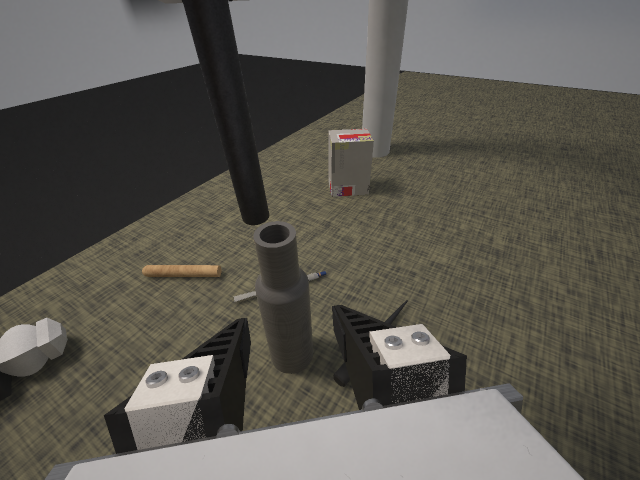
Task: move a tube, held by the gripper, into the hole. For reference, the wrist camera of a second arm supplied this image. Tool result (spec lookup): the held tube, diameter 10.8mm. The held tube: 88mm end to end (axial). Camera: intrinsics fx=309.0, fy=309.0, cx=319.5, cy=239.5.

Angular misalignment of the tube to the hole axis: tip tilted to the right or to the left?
right
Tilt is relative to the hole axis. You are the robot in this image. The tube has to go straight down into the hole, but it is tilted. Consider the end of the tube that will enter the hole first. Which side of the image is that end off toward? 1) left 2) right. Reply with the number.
2
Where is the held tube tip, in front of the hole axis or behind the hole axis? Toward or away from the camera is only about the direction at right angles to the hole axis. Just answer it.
in front
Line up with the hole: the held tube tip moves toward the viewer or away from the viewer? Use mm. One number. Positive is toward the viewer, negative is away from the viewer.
-24.4
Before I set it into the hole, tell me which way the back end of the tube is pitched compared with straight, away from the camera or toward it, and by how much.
Toward the camera by 3°
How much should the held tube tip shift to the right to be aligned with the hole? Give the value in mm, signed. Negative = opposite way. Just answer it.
7.1
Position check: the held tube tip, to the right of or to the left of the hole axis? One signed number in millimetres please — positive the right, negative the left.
-7.1
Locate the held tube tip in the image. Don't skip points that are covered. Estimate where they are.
(255, 216)
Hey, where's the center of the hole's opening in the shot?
(274, 233)
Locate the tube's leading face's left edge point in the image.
(242, 218)
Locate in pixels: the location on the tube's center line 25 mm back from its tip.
(242, 159)
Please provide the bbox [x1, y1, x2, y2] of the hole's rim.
[259, 224, 289, 243]
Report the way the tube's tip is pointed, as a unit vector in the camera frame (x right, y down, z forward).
[0.04, 0.73, 0.69]
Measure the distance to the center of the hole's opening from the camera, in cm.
16.3 cm
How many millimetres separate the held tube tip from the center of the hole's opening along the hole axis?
29.0 mm
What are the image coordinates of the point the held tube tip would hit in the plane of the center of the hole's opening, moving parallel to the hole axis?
(265, 268)
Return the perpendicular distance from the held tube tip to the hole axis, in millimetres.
25.4
